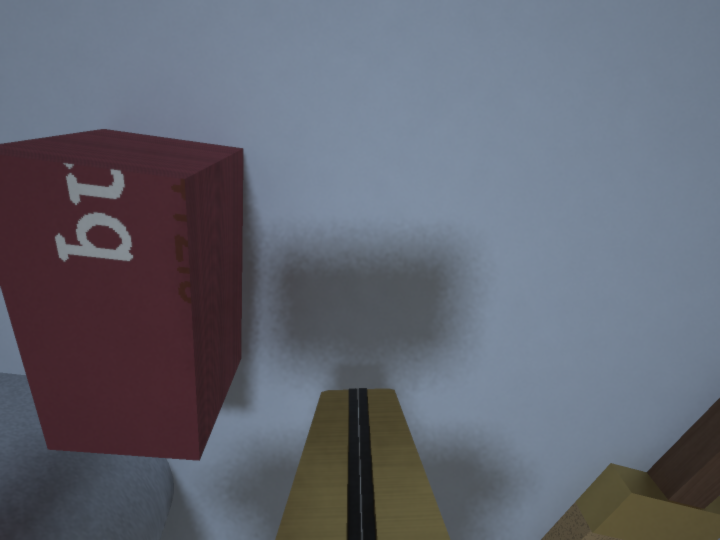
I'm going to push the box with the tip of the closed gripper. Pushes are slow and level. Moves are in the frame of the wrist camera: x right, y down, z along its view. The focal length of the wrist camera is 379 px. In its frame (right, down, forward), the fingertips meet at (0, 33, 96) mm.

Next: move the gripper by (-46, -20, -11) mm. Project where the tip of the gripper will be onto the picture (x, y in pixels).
(156, 326)

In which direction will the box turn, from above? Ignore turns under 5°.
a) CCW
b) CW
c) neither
c

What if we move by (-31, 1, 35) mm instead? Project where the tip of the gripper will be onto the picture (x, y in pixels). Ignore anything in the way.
(270, 368)

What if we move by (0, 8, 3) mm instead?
(359, 425)
